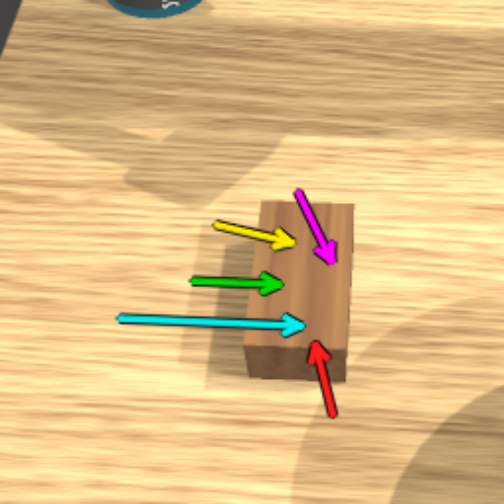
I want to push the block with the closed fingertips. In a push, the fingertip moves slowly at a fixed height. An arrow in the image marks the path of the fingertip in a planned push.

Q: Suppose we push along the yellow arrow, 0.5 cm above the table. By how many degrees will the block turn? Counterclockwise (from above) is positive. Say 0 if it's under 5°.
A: -22
